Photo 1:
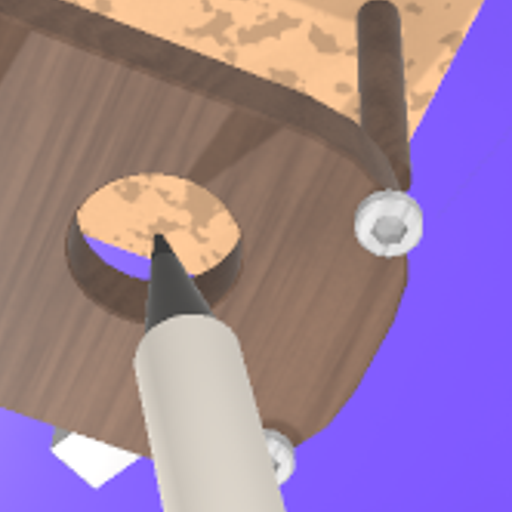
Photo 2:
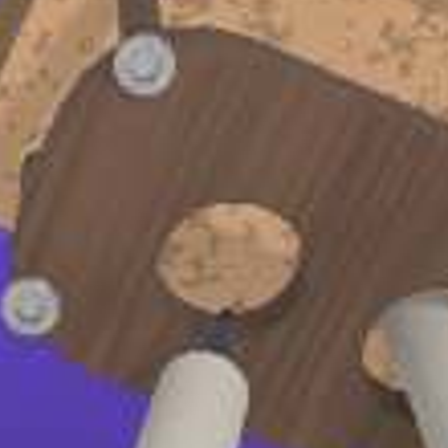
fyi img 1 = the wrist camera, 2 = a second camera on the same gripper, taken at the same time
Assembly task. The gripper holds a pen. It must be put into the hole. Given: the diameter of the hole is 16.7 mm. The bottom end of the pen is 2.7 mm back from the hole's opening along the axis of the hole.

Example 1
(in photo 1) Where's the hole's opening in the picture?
(155, 250)
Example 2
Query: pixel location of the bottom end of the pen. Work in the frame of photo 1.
(158, 236)
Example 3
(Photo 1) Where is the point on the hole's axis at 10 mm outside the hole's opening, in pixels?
(147, 309)
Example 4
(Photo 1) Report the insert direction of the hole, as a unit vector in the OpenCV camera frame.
[0.00, -0.49, 0.87]
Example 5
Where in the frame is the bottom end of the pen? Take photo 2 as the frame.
(227, 311)
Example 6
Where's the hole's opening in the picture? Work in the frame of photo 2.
(232, 273)
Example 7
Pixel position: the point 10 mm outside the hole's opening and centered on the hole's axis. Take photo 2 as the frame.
(239, 311)
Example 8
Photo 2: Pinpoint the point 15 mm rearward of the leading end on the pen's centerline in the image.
(209, 371)
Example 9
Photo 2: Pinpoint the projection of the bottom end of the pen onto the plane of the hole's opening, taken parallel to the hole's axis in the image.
(225, 301)
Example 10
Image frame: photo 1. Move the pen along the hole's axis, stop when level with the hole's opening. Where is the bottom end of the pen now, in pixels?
(160, 221)
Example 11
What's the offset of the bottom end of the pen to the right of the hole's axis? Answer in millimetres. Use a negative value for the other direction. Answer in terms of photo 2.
-1.3
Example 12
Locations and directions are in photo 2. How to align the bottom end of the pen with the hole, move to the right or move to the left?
Right
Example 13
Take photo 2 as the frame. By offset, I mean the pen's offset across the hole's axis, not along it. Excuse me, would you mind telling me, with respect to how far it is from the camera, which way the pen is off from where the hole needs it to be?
Too far from the camera
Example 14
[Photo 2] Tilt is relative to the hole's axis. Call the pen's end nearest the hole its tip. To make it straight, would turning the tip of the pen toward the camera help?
Yes
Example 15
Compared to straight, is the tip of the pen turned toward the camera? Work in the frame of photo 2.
No
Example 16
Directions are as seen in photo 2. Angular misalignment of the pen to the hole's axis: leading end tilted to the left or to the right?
Right
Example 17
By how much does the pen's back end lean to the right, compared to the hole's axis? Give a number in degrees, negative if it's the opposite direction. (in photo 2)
-11
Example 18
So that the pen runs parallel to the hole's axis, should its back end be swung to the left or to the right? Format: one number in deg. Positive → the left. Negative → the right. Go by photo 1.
11
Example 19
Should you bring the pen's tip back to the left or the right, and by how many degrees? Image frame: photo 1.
The right, 11°
